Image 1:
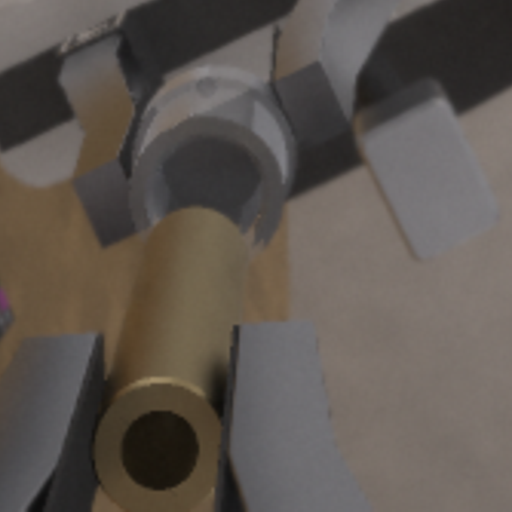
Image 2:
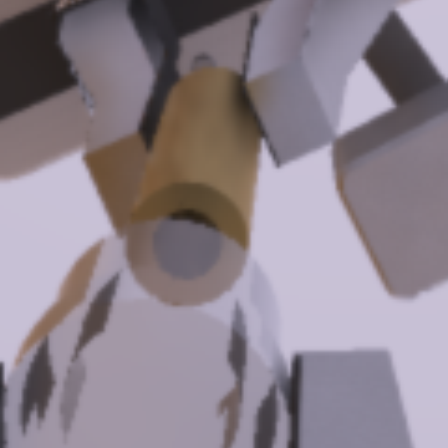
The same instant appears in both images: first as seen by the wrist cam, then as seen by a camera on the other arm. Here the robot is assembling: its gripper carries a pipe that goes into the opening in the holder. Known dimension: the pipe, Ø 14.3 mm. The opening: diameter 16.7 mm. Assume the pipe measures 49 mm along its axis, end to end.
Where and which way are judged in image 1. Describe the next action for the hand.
It's lined up and straight, so push it straight in.
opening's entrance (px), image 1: (207, 195)
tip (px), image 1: (194, 261)
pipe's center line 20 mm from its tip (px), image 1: (182, 325)
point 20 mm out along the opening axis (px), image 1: (198, 246)
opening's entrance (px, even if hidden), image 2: (165, 337)
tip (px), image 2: (187, 244)
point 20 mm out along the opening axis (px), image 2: (181, 261)
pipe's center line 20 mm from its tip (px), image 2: (199, 185)
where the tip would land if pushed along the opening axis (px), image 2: (167, 340)
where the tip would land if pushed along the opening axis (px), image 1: (207, 193)
